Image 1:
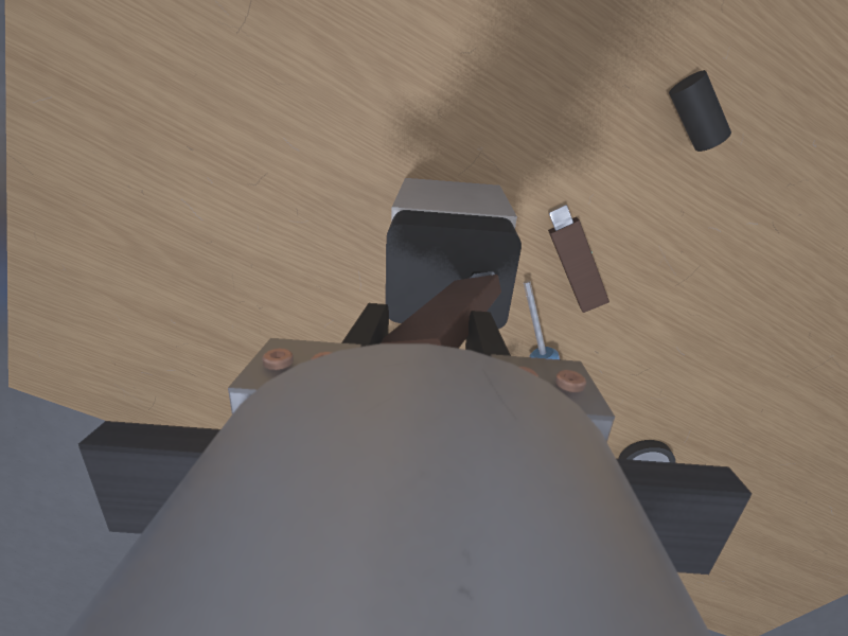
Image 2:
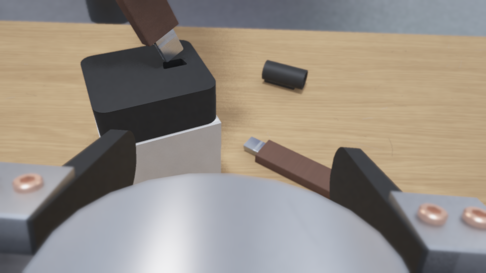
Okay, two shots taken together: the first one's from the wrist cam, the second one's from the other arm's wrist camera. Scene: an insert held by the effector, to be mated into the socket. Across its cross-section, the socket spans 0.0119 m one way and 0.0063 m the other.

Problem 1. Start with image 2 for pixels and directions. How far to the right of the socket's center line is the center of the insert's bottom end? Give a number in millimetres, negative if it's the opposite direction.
-0.3
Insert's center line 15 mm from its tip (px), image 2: (157, 28)
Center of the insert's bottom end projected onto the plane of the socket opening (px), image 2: (173, 61)
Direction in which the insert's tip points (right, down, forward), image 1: [0.37, -0.31, 0.88]
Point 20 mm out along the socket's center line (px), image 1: (487, 300)

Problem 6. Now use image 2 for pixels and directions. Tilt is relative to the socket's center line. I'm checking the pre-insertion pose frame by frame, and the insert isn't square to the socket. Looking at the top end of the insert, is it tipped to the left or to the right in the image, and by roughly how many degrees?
To the left, about 22°

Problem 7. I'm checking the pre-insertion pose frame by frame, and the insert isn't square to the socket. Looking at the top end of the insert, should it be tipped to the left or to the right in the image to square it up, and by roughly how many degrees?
To the right, about 22°

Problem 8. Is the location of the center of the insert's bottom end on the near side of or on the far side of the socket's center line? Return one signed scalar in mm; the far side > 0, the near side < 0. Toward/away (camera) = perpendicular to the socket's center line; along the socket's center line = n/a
1.6

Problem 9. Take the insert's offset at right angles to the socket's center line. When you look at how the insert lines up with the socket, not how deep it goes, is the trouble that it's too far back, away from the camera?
Yes
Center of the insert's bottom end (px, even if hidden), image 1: (484, 279)
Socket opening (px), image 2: (173, 63)
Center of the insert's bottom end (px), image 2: (172, 54)
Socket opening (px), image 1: (483, 278)
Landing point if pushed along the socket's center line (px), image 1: (483, 275)

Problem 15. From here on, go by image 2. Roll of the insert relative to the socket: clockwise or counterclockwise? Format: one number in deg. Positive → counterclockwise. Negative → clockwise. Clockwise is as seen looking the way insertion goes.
20

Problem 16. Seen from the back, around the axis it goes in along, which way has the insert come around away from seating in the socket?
Counterclockwise
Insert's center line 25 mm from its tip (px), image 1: (467, 296)

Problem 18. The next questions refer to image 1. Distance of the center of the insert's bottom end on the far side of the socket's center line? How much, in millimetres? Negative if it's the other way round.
-1.5

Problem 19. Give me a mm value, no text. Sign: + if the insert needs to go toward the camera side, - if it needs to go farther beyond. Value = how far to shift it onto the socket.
-1.5
